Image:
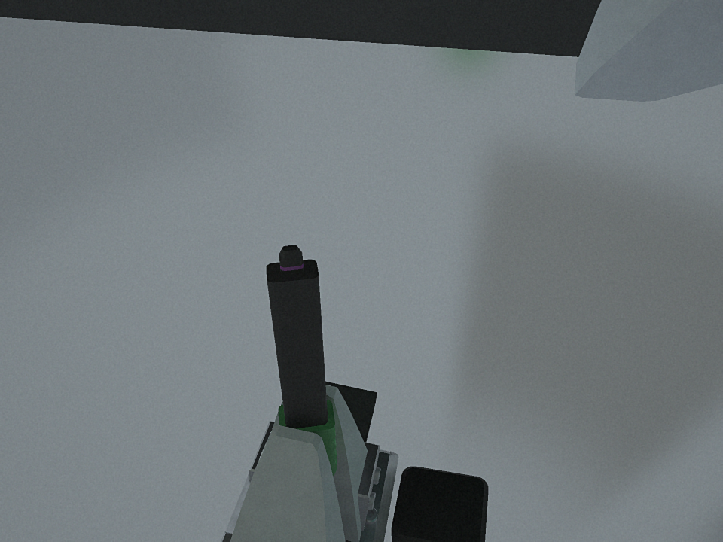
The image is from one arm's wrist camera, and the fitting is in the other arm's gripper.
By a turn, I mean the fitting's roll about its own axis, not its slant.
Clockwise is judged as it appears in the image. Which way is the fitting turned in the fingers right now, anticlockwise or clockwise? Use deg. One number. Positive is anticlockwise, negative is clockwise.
20

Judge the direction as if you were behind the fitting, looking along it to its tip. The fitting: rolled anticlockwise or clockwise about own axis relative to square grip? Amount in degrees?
Clockwise, 20°
